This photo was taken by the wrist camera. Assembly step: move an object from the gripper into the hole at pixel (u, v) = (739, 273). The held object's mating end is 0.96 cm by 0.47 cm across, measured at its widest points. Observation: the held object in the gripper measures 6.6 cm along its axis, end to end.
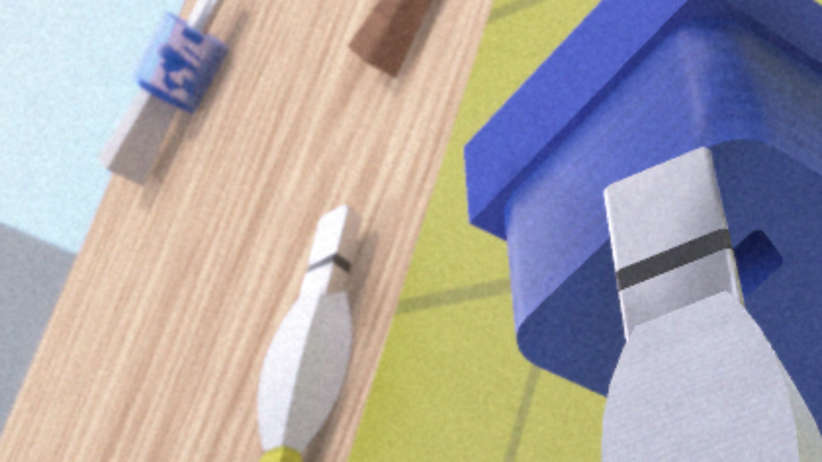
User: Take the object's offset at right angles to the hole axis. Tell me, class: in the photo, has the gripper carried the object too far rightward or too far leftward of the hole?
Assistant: It has carried it too far leftward.
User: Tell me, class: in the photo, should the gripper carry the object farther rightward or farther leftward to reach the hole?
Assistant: It should carry it farther rightward.
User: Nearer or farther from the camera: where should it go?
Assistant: farther
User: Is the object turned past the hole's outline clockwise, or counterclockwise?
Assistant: clockwise
